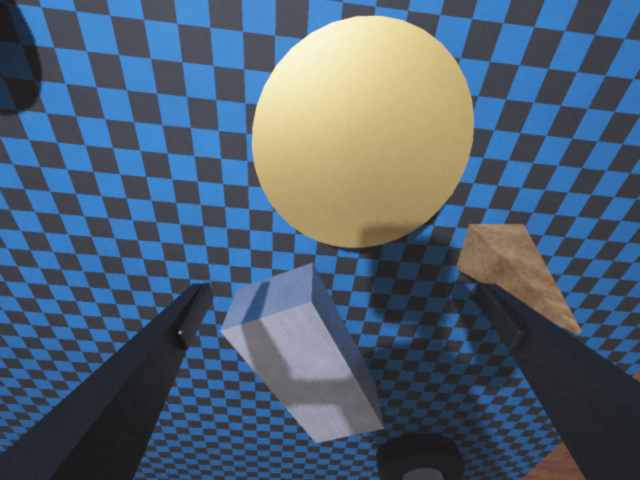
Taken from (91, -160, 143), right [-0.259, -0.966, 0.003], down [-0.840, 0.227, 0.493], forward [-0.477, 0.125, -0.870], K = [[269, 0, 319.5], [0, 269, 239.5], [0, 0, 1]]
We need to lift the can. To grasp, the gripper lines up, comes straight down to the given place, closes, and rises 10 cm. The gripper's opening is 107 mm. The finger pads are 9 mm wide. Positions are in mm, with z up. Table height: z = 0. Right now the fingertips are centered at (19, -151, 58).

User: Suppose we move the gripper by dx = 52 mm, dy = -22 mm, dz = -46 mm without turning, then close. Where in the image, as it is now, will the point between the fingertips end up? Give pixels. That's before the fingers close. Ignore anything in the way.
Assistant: (357, 127)

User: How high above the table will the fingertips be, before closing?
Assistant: 12 mm

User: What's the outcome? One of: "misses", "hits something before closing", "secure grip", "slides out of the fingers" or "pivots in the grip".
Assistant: secure grip

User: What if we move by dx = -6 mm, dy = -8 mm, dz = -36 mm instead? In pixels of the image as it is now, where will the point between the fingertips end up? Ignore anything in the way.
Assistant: (356, 251)

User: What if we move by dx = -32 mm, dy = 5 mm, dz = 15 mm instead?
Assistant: (350, 374)

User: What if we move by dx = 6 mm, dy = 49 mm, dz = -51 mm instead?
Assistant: (252, 243)
